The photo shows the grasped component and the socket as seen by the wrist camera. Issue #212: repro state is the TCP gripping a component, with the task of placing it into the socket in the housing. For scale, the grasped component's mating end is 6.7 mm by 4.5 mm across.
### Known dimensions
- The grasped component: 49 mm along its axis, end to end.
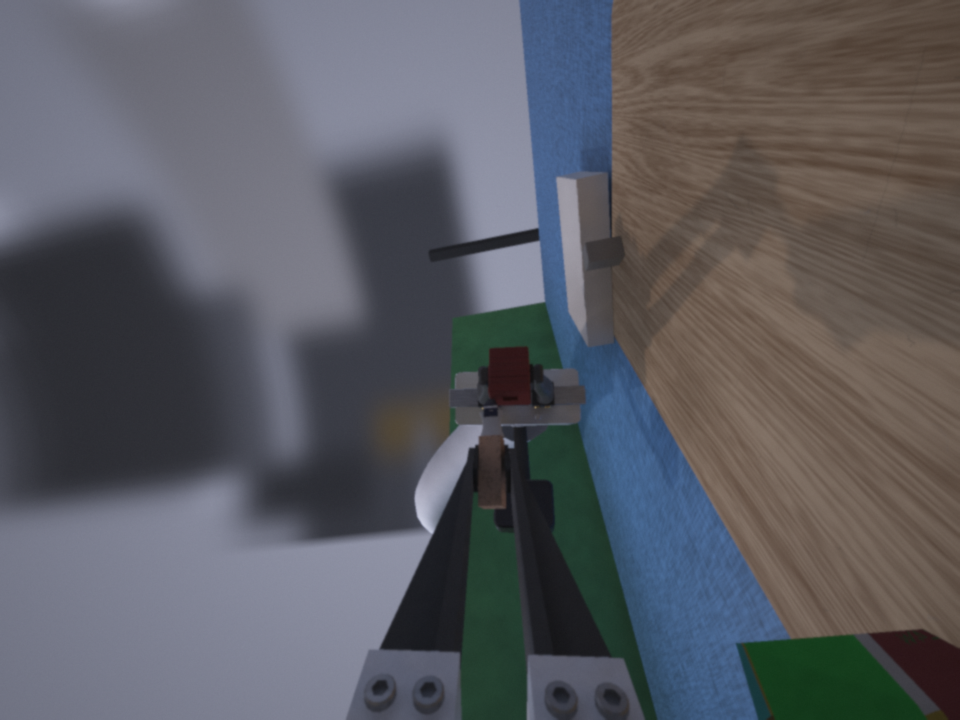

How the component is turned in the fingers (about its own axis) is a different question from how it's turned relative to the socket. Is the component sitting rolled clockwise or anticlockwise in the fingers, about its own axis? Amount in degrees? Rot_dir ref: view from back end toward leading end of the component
Hard to tell from this view: probably between 12 degrees clockwise and 22 degrees anticlockwise. I'd look again from closer, or from another side.

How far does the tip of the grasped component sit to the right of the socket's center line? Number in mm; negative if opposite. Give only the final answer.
-9

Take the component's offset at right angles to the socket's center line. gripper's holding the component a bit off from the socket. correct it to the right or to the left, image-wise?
to the right

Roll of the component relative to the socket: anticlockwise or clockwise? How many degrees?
Can't tell exactly from this view: probably between 11 degrees clockwise and 23 degrees anticlockwise. A closer look or another angle would help.

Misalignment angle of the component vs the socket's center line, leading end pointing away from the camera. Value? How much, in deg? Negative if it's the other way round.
-2

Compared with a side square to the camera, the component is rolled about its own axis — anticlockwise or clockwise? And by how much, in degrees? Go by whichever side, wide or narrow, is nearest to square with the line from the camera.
Unclear from this view: somewhere between 6 degrees clockwise and 28 degrees anticlockwise. A closer look or another angle would help.
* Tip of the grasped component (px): [491, 399]
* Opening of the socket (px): [510, 398]
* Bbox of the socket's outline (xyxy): [501, 396, 518, 400]
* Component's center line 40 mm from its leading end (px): [492, 485]
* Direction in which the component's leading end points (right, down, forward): [0.02, -0.89, 0.46]

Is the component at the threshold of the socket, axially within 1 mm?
Yes
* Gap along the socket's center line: 0 mm
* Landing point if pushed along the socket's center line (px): [491, 399]
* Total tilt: 2 degrees
